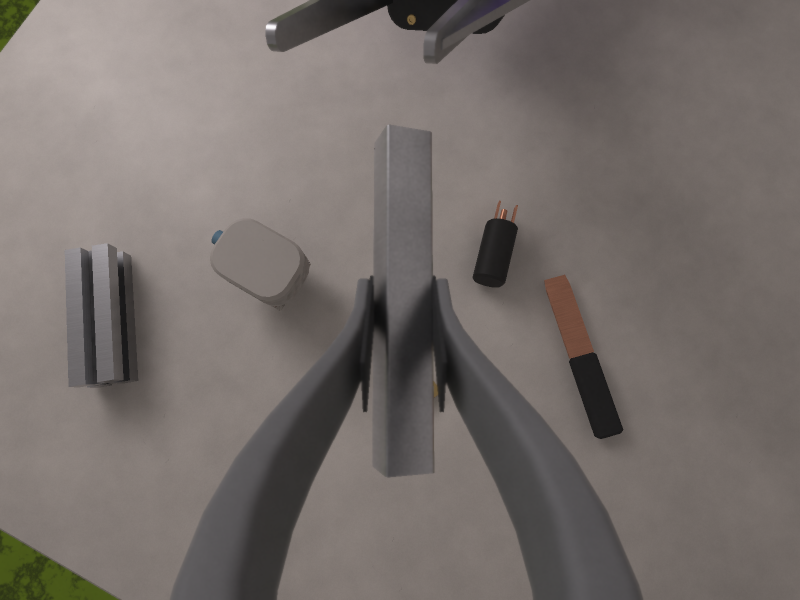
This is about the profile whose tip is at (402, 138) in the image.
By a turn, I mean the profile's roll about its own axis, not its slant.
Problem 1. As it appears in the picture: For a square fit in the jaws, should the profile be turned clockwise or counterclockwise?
Counterclockwise

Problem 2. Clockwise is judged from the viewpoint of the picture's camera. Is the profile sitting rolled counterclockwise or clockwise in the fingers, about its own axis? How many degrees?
Clockwise, 20°
